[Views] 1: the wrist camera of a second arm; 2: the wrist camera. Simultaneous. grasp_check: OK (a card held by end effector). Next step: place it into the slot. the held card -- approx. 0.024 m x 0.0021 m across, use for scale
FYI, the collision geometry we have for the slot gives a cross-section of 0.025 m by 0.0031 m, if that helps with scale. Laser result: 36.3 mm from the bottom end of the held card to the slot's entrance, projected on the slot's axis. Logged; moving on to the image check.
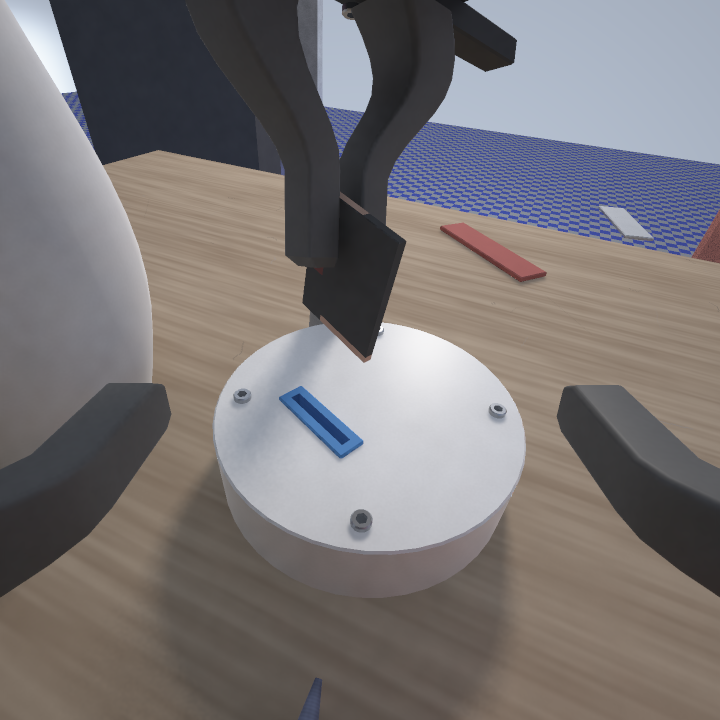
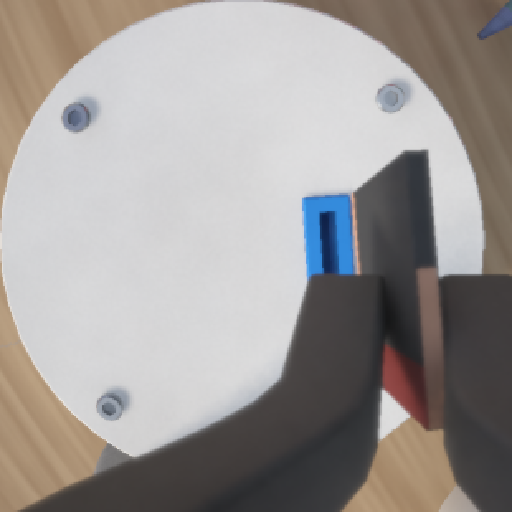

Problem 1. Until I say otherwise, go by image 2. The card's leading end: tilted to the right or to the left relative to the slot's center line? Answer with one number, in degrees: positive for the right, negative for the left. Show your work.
Leading end at (366, 282)
30 mm back along its center line: (422, 290)
If it were straight, that would be at (428, 353)
The difference has a component of 4.4 px to the left
At about 11.05 px/mm, that's 4.4 / 11.05 = 0.4 mm
Its tail end leans asin(0.4 / 30) = 1° that way, so its leading end points to the right
Answer: 1
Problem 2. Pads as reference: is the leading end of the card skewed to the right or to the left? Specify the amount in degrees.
Left, 14°
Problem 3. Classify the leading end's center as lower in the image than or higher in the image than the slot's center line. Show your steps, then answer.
Leading end at (366, 282), slot at (331, 276)
Gap along the axis ≈ 36.3 mm
Pushed straight in, it lands at (331, 243)
Its miss has a component of 33.8 px toward the top of the picture
Scale that way ≈ 5.17 px/mm
Offset = 33.8 / 5.17 = 6.5 mm
Answer: Higher
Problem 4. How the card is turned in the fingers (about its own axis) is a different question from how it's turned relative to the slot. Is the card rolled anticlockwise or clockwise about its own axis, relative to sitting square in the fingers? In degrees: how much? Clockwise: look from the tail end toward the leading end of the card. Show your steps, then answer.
Across its leading end, its midline runs from (358, 193) to (373, 371)
Square in the fingers, that would run from (366, 193) to (365, 371)
So it's rolled about 5° anticlockwise
Answer: Anticlockwise, 5°
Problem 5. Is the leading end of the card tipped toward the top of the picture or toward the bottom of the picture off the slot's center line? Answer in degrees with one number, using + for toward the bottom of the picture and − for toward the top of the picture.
11
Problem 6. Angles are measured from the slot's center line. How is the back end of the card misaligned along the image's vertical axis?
Tilted up
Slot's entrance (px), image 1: (319, 417)
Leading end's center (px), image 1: (334, 330)
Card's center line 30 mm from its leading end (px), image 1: (357, 218)
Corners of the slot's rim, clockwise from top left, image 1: (291, 397), (299, 393), (350, 439), (342, 445)
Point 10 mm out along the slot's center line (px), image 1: (319, 393)
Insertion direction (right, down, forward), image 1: [-0.06, 0.78, 0.63]
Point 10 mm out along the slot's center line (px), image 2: (338, 288)
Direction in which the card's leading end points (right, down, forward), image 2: [-0.23, 0.04, 0.97]
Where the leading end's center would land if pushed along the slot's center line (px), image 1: (331, 430)
